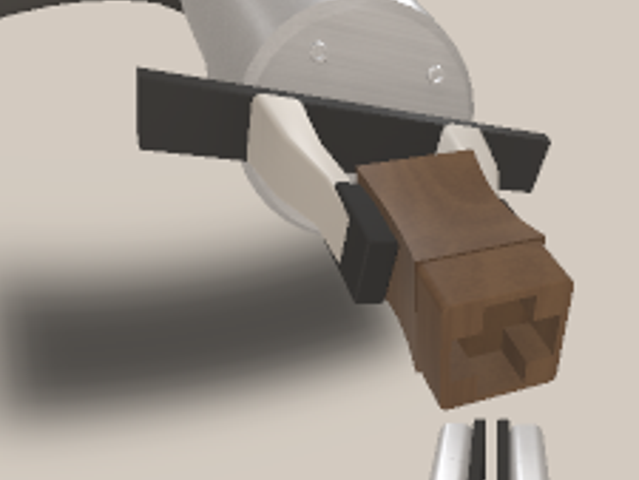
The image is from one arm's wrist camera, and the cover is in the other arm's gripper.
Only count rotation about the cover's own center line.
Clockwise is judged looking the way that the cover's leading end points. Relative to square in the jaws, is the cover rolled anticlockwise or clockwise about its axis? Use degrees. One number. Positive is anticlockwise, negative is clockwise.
-15
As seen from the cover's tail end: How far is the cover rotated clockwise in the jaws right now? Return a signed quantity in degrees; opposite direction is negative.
+15
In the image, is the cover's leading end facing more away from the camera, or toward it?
Toward
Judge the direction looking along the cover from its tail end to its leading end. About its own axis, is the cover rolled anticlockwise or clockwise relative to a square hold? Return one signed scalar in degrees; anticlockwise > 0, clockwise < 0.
-15
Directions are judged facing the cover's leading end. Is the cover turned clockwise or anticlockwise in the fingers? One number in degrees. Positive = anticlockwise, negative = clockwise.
+15
